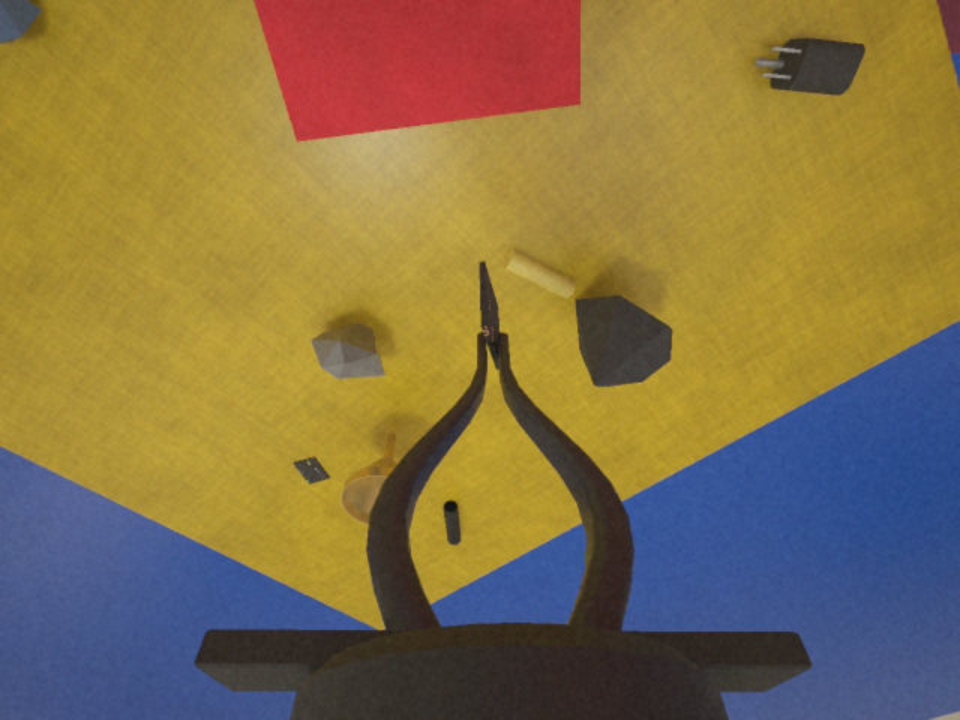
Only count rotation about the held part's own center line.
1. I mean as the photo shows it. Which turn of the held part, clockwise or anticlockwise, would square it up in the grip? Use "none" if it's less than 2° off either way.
clockwise
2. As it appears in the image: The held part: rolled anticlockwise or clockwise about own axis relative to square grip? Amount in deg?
anticlockwise, 15°
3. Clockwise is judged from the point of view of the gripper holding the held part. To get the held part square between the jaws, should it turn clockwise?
yes
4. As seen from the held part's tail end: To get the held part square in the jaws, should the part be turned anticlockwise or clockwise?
clockwise
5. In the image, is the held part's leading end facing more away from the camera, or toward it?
away
